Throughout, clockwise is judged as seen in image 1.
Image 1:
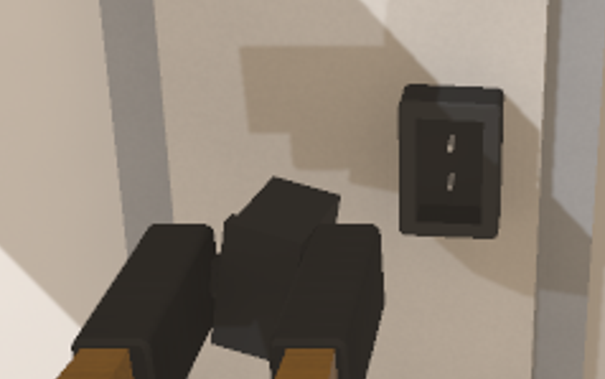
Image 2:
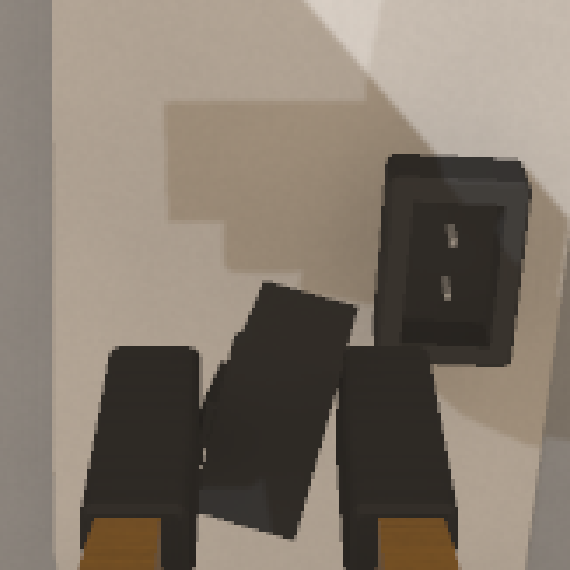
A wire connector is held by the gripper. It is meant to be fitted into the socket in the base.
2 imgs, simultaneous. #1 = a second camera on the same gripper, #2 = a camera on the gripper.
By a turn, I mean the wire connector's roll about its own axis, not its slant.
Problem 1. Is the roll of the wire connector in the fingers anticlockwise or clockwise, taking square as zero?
clockwise
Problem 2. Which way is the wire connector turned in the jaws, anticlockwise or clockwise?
clockwise
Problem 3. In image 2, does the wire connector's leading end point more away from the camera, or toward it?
away
